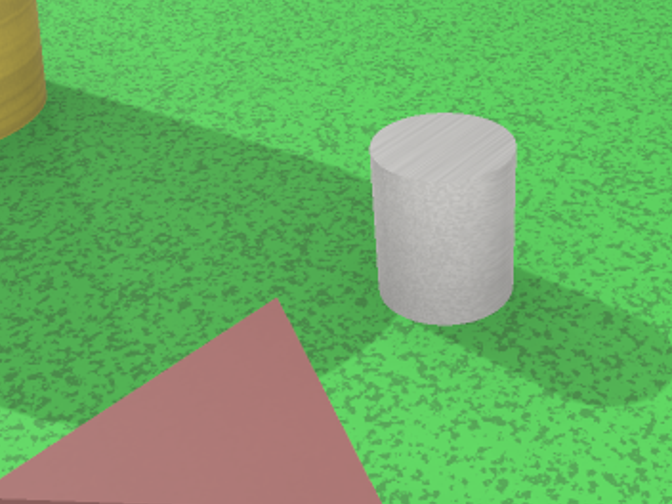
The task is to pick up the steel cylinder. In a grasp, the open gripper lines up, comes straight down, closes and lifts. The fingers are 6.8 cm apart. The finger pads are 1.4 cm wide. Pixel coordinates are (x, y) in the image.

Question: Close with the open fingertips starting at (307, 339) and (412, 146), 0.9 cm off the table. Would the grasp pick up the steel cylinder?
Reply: No.
